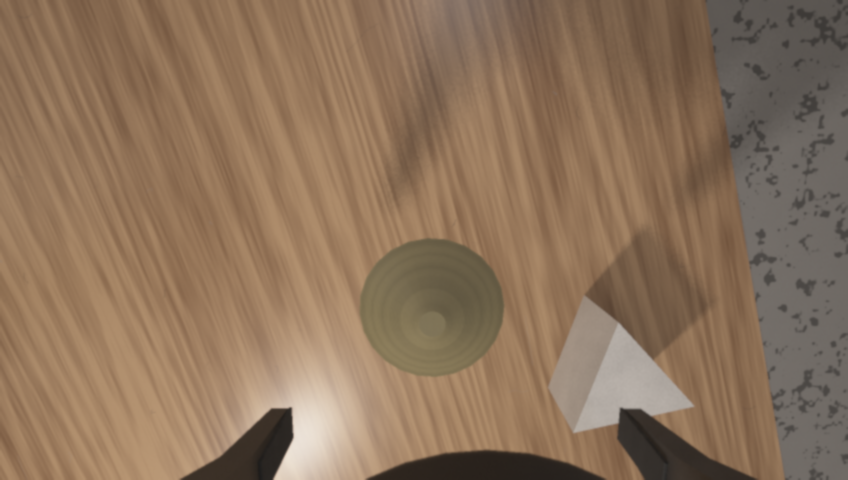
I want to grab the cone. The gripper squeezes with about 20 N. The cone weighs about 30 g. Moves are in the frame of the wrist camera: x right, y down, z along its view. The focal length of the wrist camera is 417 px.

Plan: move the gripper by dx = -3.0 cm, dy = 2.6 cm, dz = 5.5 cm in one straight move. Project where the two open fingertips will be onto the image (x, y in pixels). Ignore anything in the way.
[266, 426] and [498, 427]

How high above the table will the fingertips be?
2.3 cm

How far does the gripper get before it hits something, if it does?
All the way

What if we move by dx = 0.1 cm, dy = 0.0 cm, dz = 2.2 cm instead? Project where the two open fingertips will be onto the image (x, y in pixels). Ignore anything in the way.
[313, 398] and [594, 399]

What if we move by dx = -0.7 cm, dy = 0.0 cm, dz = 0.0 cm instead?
[271, 422] and [596, 423]

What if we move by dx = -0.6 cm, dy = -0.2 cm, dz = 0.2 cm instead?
[277, 413] and [597, 414]

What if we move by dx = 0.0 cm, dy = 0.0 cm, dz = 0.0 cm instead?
[293, 422] and [618, 423]

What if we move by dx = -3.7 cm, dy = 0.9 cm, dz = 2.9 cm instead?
[224, 413] and [494, 413]

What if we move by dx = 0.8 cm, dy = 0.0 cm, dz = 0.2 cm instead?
[319, 419] and [640, 420]

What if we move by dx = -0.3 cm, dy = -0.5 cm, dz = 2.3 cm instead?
[303, 384] and [582, 384]

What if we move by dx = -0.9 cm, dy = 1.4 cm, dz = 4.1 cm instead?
[301, 413] and [553, 413]
